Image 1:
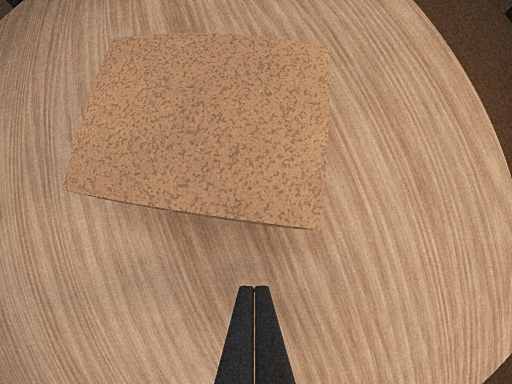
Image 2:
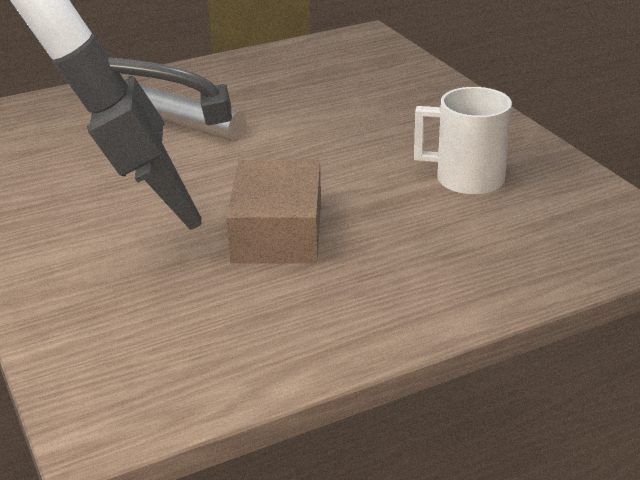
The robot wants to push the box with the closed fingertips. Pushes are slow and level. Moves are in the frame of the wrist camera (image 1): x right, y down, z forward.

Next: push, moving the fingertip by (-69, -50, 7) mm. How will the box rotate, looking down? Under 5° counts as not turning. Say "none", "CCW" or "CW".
CW
